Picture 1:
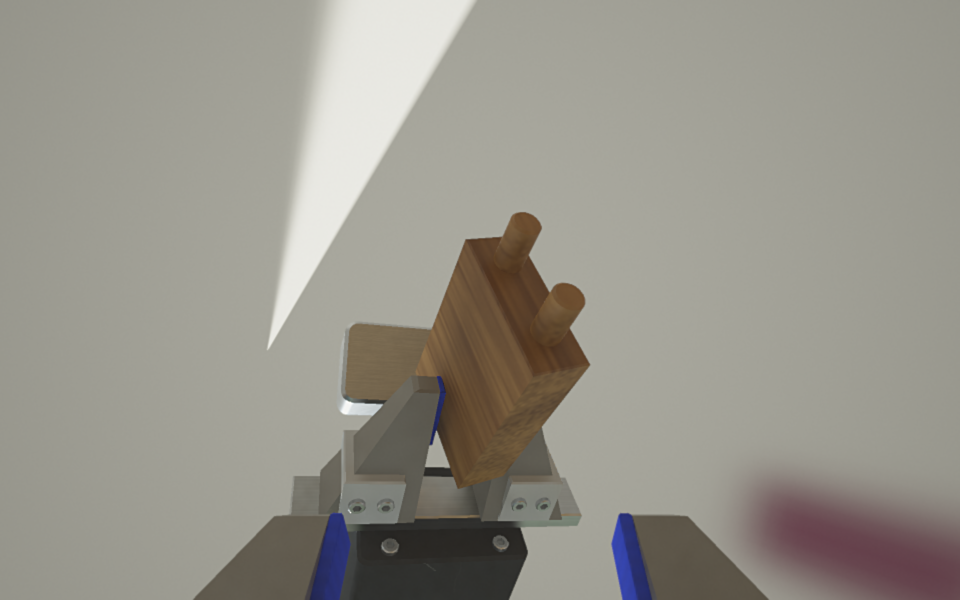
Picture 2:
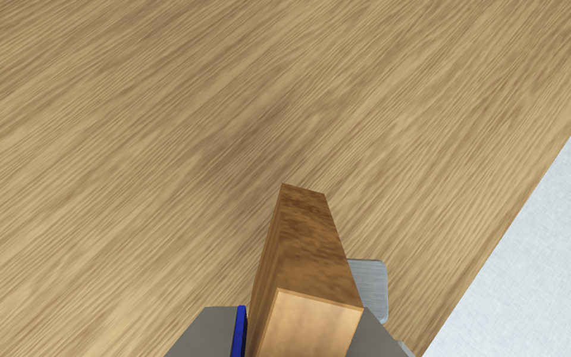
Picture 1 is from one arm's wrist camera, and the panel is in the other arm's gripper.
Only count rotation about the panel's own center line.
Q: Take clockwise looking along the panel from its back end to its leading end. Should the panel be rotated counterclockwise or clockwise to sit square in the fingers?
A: counterclockwise
